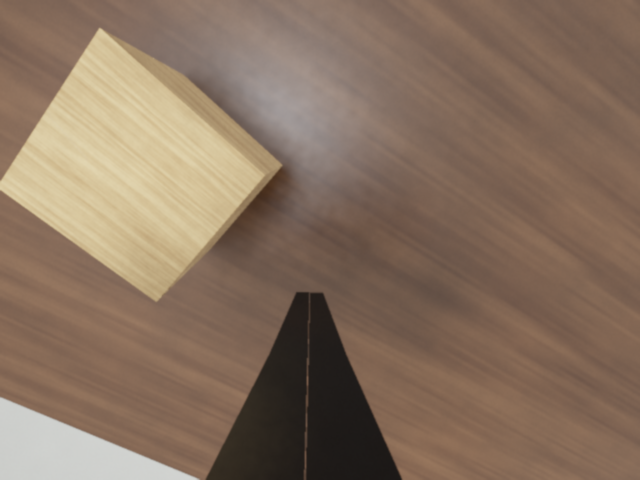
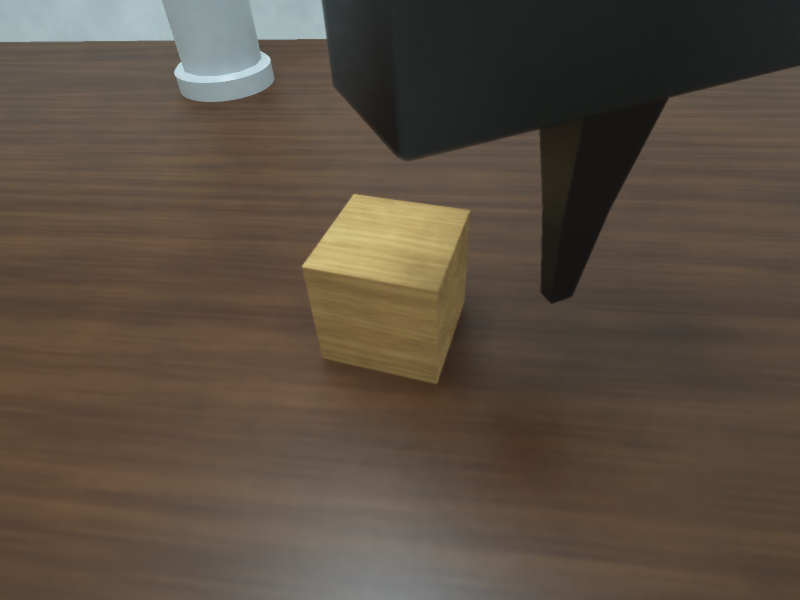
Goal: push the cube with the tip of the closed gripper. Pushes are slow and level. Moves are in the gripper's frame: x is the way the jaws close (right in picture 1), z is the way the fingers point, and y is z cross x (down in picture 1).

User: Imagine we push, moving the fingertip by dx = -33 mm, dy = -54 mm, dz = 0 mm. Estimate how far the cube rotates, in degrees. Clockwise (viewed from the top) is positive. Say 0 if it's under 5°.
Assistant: -32

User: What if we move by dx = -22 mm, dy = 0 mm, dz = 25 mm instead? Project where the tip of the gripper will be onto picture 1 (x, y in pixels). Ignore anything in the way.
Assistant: (260, 272)

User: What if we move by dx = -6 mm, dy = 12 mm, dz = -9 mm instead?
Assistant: (292, 339)

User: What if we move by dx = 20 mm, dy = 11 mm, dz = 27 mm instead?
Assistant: (352, 295)
